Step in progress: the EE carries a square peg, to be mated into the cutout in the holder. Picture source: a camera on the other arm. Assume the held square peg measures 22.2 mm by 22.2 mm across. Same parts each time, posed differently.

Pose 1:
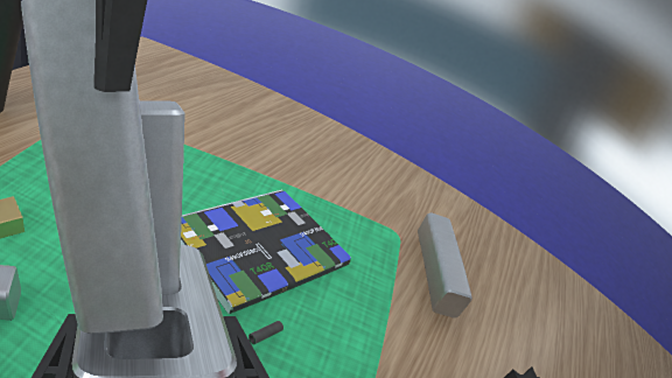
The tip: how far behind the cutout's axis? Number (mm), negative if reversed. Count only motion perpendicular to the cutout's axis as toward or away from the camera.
0.8
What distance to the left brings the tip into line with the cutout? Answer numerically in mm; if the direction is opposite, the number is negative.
-7.0
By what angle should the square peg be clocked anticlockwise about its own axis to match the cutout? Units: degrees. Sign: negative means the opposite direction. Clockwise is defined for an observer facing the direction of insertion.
2
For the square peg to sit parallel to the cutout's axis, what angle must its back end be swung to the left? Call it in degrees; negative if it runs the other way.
-7
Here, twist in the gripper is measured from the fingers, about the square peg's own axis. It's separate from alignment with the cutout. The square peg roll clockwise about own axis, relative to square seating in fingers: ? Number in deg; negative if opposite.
29
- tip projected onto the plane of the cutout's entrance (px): [122, 329]

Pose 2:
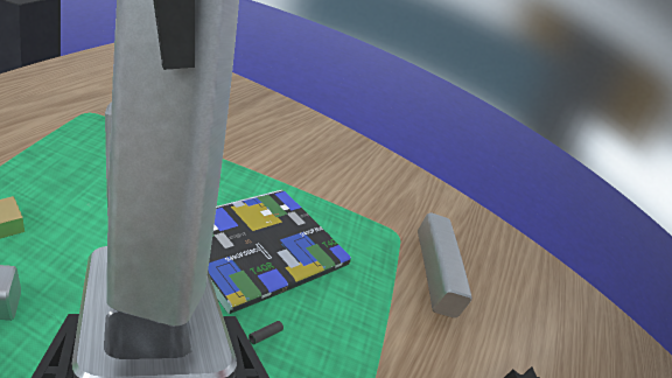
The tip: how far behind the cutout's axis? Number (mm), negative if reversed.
0.0
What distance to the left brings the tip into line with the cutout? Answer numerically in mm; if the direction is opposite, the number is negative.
2.5
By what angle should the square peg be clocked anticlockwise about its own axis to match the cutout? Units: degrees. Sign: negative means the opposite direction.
24
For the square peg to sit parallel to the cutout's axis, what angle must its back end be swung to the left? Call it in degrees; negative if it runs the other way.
3
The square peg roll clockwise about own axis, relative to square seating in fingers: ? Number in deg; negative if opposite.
24
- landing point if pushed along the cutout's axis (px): [156, 331]

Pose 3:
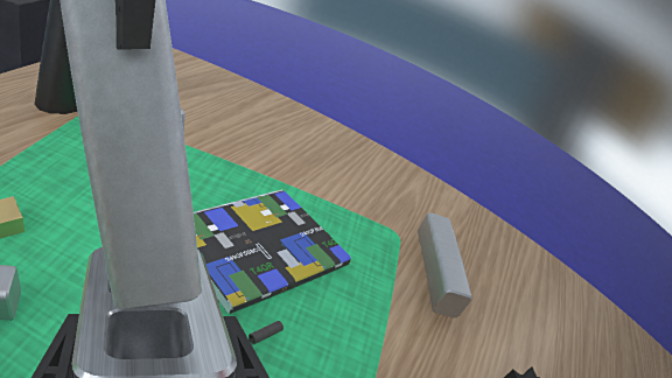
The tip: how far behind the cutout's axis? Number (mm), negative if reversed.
0.2
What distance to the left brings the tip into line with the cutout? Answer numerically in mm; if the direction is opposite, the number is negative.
2.4
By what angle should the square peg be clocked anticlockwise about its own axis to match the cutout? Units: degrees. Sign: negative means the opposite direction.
1
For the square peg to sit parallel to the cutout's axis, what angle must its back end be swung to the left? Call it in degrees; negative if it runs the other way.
-8
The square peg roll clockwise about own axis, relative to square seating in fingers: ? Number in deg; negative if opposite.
16
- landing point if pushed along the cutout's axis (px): [156, 330]

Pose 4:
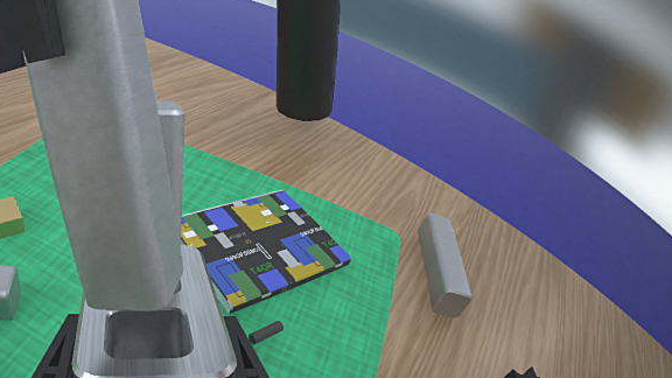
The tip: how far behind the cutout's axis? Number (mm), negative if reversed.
-0.2
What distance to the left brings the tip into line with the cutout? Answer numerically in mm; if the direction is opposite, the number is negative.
-2.8
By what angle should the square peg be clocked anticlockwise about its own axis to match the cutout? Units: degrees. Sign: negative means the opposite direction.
20
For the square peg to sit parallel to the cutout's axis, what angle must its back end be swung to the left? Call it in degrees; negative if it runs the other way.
-10
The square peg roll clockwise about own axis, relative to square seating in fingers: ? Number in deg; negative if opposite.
-5
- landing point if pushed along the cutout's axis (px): [137, 331]

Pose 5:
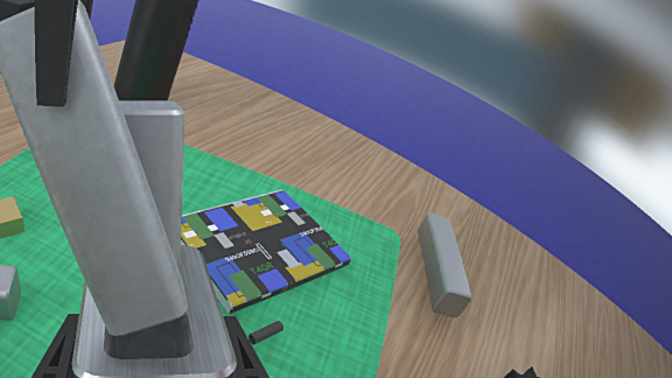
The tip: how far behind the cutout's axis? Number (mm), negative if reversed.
2.4
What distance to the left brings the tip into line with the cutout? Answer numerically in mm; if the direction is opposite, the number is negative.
0.1
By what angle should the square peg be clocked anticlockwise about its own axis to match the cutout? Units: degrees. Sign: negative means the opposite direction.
0
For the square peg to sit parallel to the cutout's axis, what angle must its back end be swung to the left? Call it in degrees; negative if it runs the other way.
-19
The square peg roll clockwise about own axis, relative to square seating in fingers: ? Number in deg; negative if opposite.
-1
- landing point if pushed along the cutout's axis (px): [148, 326]

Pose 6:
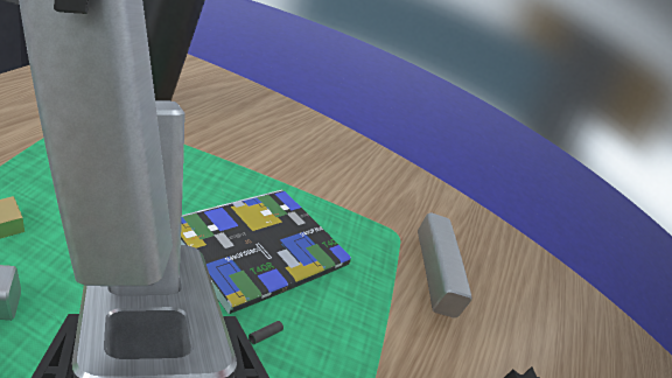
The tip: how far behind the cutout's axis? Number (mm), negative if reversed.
0.4
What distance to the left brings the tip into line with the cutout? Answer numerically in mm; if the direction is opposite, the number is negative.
-5.6
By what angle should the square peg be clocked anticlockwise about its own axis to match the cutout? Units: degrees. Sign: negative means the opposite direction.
14
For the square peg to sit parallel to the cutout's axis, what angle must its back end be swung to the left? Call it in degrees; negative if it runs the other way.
-7
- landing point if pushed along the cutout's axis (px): [127, 330]

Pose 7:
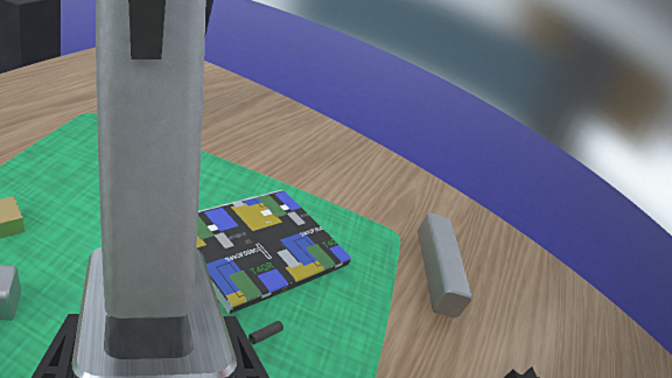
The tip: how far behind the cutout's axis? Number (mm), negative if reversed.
0.0
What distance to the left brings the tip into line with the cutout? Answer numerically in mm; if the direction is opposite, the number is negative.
0.0
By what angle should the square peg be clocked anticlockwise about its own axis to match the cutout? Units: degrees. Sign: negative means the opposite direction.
0
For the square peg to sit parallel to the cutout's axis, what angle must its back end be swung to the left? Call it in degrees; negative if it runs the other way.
0
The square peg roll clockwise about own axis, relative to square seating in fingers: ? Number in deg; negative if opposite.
0
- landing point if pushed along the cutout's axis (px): [147, 331]

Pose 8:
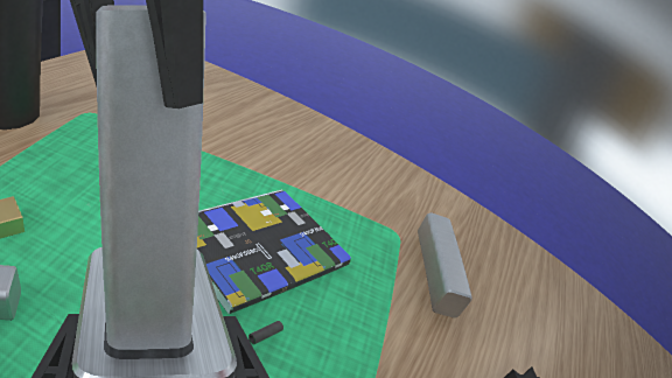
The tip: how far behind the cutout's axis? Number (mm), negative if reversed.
0.0
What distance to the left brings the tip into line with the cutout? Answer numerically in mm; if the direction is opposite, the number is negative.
0.1
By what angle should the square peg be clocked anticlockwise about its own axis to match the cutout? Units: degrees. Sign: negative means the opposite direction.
0
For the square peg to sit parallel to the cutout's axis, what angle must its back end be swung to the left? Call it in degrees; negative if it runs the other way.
0
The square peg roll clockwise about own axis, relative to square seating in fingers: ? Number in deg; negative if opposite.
27
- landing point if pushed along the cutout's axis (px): [148, 331]
